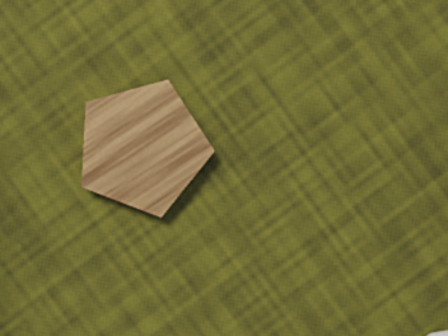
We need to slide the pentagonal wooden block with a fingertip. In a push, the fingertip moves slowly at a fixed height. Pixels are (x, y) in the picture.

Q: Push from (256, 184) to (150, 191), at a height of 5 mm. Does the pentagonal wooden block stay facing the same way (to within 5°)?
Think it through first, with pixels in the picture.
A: In the picture, it goes mostly left.
The center of mass is at (142, 147).
The push's line passes below the center of mass.
Pushing left, below the center of mass, turns it clockwise.
Answer: No.
